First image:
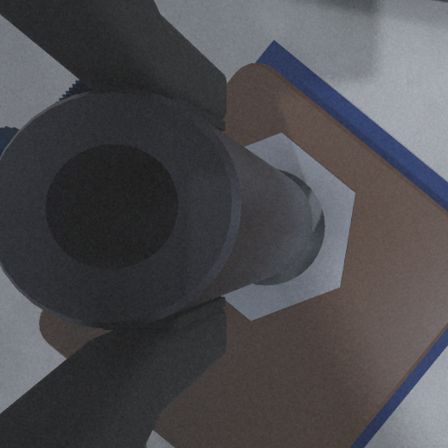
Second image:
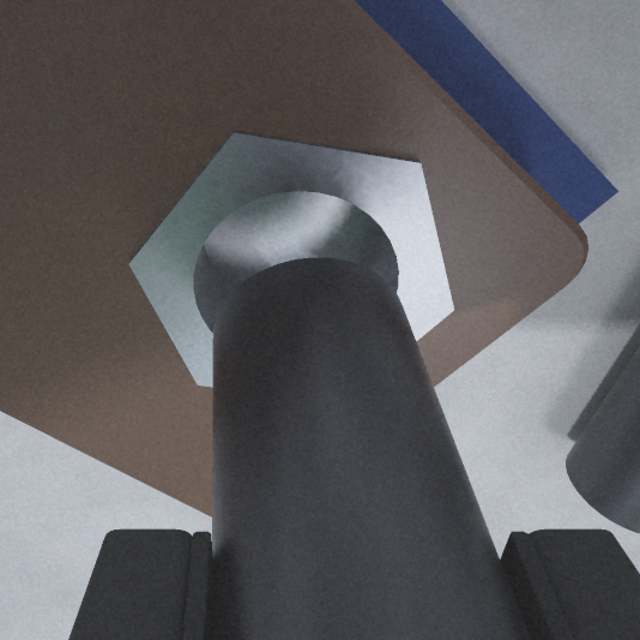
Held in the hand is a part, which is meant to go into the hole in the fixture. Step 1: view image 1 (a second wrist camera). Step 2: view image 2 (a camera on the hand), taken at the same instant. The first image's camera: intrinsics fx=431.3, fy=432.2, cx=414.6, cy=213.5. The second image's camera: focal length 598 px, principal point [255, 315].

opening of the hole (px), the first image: [266, 226]
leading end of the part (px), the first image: [256, 222]
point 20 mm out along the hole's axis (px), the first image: [237, 229]
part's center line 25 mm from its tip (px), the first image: [221, 218]
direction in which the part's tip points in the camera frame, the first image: [-0.09, 0.05, 0.99]
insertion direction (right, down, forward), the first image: [0.00, 0.00, 1.00]
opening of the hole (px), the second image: [295, 287]
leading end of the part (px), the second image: [309, 337]
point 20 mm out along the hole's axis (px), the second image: [304, 366]
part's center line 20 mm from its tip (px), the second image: [328, 447]
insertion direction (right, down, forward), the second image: [0.00, -0.57, 0.82]
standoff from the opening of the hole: 11 mm
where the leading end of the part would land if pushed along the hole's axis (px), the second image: [303, 295]
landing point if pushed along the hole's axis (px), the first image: [271, 221]

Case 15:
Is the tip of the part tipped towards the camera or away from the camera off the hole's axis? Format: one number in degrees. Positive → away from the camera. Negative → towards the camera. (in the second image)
-6

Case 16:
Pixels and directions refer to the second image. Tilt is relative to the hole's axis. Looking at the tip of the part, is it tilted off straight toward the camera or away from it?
Toward

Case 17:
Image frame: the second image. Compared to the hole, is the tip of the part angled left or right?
Left.

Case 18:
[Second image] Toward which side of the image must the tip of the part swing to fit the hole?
Right

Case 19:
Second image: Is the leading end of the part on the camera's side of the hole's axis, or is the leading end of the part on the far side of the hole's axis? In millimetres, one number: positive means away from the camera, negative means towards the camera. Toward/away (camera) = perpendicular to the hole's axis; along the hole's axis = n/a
2

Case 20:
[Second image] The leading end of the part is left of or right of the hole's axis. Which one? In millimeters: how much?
1 mm right

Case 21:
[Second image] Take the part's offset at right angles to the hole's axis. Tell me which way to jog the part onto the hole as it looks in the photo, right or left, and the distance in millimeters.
Left, 1 millimeter

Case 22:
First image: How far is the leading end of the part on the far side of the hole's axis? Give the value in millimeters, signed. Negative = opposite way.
-2

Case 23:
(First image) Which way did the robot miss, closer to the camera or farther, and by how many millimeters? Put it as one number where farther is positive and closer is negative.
-2 mm

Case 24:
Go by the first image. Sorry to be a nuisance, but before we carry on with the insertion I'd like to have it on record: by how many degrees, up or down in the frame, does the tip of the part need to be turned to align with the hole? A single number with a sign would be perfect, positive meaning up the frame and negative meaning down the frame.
+3°

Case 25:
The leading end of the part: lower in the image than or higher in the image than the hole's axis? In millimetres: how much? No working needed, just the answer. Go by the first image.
1 mm higher

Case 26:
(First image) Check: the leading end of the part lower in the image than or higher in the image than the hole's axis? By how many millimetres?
1 mm higher
